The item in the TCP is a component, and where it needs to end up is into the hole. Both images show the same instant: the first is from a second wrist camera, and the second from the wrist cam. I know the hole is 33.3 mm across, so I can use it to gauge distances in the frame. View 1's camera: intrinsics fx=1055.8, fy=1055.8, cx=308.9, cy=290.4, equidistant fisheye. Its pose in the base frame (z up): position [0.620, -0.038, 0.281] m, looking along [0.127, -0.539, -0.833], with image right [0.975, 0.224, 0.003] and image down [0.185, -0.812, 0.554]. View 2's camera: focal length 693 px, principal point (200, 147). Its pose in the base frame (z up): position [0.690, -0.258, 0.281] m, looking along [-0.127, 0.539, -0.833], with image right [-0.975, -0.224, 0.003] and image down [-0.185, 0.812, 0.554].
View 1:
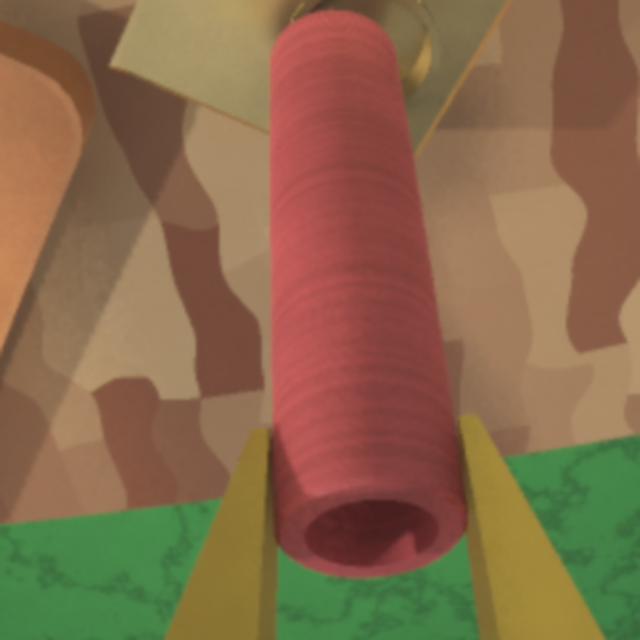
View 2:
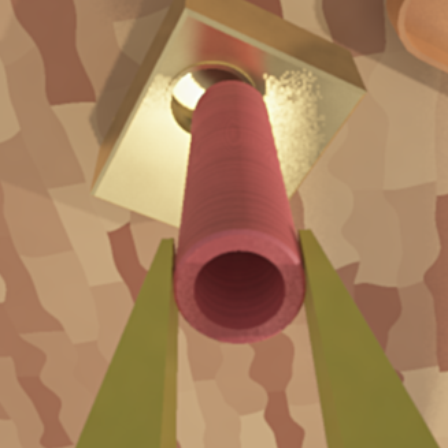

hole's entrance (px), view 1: (362, 52)
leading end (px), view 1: (332, 63)
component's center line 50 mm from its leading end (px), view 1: (345, 206)
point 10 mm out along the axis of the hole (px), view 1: (364, 67)
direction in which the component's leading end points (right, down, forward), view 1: [-0.03, -0.73, 0.69]
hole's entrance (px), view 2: (211, 105)
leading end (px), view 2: (230, 117)
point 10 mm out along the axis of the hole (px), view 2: (211, 118)
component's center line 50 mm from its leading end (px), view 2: (233, 165)
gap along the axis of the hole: 8.7 mm
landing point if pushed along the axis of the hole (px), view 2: (229, 106)
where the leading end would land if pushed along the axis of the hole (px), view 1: (332, 50)
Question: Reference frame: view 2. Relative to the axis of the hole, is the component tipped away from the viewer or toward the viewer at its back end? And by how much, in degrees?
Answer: toward, 13.1°
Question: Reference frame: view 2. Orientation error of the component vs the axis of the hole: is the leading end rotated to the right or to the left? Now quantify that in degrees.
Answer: right, 0.8°
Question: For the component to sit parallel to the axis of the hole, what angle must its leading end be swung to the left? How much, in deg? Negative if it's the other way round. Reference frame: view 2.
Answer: 0.8
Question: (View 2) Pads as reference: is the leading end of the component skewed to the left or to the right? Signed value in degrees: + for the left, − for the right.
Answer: -0.6
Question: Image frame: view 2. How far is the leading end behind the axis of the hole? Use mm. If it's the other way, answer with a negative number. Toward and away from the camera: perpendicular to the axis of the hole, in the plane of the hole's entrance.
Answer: 0.9
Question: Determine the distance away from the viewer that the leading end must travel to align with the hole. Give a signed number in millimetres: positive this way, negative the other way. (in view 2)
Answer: -0.9
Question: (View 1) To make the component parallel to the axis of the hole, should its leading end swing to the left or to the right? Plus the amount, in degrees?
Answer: right, 0.2°
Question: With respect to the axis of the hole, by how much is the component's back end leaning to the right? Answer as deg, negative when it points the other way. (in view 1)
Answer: 0.2
